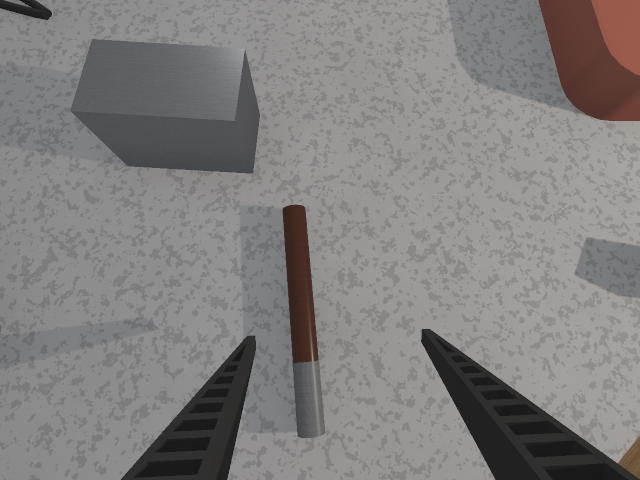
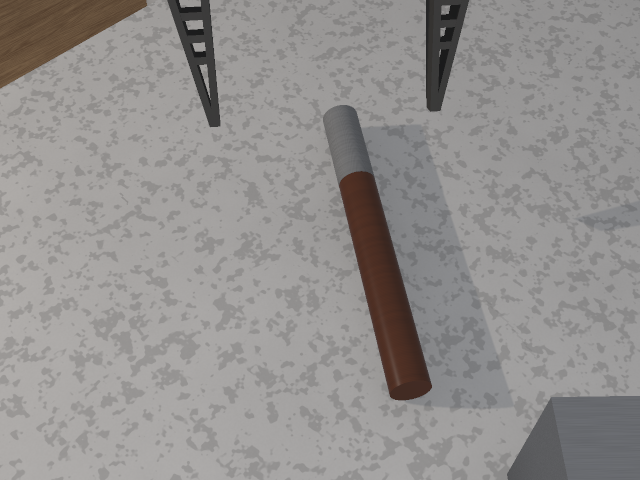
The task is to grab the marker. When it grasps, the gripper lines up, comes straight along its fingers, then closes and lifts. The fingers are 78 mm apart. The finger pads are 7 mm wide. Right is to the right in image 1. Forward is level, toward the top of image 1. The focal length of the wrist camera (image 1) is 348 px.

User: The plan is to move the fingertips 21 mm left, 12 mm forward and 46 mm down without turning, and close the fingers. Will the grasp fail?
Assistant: Yes

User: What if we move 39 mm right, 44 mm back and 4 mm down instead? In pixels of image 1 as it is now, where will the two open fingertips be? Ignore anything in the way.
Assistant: [339, 446] and [512, 438]

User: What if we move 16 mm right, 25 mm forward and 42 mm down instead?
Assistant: [295, 298] and [423, 294]

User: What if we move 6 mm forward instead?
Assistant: [256, 328] and [420, 322]

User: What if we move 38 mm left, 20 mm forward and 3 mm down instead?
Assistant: [180, 298] and [339, 293]

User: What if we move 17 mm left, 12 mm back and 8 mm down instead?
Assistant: [221, 368] and [384, 361]

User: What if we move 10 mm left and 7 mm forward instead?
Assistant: [235, 326] and [399, 320]
